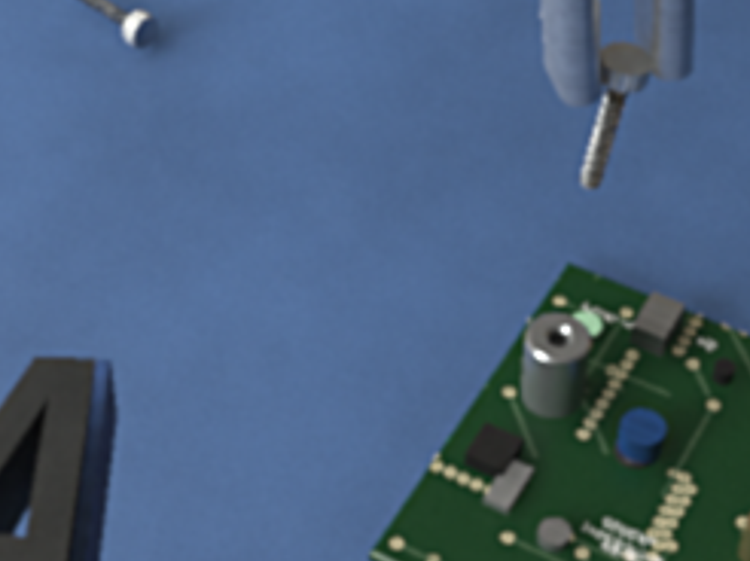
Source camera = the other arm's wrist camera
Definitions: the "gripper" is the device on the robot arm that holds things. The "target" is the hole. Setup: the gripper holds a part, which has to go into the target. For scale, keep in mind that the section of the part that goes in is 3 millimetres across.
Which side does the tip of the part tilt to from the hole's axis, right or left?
left

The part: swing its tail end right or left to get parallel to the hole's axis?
left

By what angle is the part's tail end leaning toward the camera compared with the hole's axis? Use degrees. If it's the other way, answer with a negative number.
-3

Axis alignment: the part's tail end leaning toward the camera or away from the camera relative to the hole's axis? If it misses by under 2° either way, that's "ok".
away

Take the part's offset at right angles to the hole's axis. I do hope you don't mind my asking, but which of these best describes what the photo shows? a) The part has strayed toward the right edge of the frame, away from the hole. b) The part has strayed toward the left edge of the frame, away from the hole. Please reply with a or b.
a

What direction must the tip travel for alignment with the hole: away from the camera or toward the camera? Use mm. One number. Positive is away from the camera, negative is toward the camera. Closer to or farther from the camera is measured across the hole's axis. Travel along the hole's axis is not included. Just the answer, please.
3

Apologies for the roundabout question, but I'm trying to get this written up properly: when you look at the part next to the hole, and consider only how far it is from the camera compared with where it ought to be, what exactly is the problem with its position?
It's too close to the camera

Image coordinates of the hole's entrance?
[558, 336]

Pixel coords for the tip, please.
[590, 182]

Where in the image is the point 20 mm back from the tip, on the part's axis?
[622, 71]

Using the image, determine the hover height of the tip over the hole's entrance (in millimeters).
37 mm

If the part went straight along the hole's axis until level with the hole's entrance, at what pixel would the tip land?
[569, 353]
